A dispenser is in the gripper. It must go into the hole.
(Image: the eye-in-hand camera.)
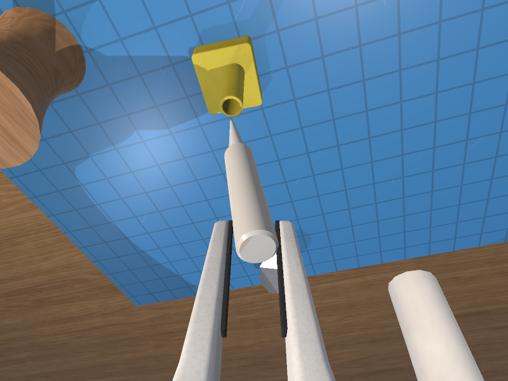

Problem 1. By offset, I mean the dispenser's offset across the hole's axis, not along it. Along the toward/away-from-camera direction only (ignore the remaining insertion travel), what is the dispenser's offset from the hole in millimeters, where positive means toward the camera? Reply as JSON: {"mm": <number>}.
{"mm": -6.8}

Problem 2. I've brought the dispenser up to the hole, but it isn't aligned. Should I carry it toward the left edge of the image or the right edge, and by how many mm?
The left edge, 0.9 mm

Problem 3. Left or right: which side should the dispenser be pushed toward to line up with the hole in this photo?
left

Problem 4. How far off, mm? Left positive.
-0.9 mm

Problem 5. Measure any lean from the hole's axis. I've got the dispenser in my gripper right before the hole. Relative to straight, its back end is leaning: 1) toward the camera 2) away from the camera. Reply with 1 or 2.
1

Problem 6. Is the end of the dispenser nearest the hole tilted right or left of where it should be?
left
